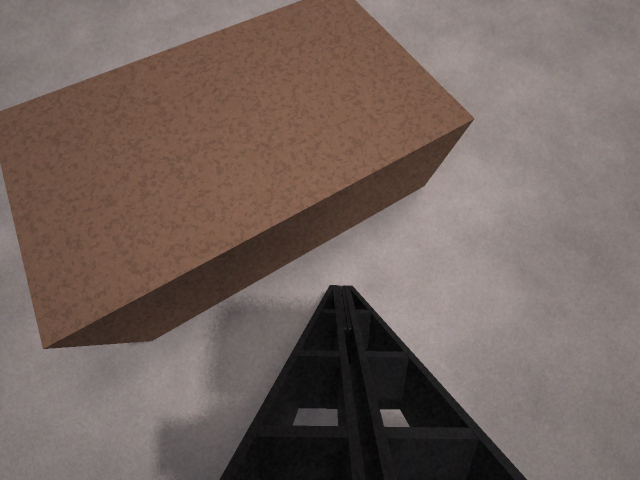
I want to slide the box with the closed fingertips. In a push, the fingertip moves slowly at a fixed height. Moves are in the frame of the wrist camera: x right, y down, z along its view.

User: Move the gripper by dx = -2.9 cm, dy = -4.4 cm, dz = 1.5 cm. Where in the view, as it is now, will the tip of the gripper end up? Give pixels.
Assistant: (282, 208)

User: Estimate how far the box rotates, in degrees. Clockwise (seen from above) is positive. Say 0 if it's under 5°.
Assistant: 0

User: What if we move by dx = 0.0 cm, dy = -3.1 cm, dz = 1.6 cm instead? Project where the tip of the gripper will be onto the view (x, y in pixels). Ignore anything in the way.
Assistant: (337, 234)

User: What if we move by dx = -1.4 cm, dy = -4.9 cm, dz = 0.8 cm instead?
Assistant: (311, 197)

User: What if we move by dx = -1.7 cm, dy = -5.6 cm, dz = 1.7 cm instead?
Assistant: (304, 186)

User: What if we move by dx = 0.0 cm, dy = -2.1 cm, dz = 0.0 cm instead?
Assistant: (340, 255)
